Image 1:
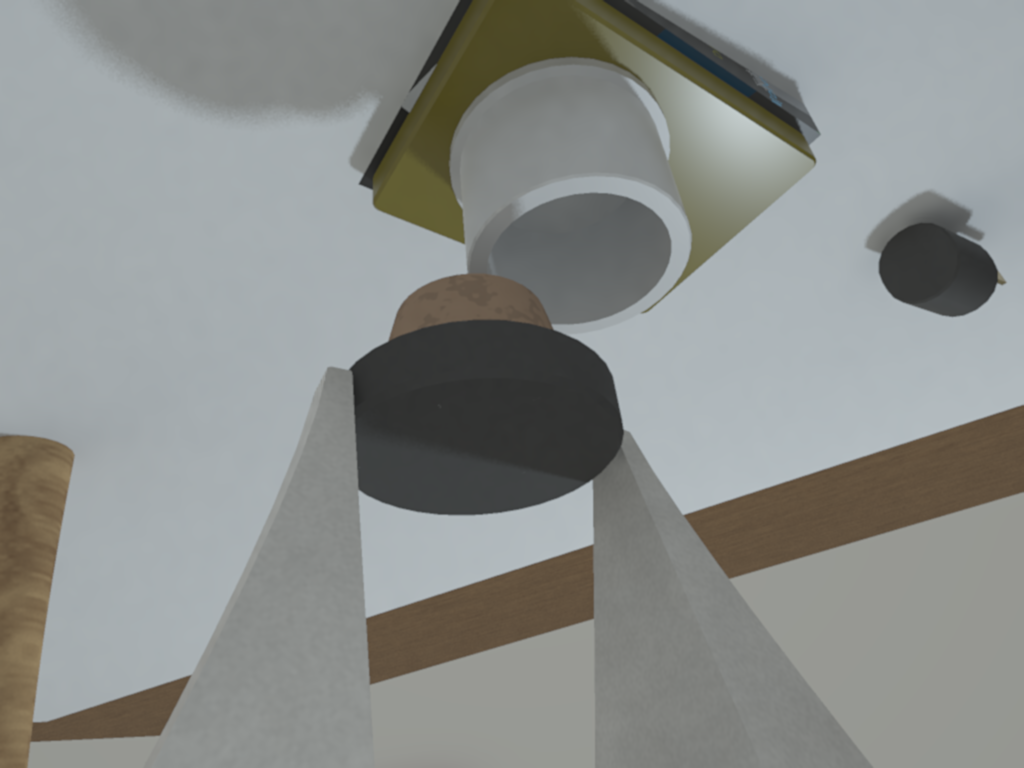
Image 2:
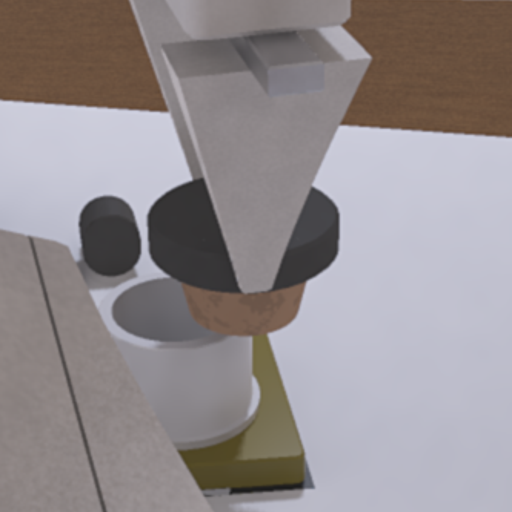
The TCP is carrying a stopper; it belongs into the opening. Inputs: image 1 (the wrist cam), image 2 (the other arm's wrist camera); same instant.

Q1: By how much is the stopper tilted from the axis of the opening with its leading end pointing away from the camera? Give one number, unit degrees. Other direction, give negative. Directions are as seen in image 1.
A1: 0.0

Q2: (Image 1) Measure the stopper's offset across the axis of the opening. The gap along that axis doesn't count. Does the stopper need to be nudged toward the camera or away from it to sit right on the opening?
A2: Toward it

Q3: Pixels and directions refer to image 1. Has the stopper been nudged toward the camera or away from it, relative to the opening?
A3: Away from it

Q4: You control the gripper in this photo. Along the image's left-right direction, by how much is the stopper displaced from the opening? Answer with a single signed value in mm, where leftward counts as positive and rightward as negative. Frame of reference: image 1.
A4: +21.1 mm
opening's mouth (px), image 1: (579,265)
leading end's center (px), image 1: (470,326)
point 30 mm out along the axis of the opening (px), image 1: (606,403)
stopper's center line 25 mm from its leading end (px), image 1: (479,444)
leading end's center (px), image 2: (243,307)
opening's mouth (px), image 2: (174,308)
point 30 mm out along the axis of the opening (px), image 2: (169,207)
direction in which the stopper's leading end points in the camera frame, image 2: [0.08, 0.90, 0.44]
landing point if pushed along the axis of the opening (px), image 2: (244,330)
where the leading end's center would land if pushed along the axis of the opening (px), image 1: (468,297)

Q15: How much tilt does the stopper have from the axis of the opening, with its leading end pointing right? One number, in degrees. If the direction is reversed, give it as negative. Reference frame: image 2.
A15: 0.0

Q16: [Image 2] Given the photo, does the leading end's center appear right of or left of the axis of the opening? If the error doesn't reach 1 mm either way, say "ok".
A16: right

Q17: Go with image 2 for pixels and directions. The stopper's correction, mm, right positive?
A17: -18.1 mm
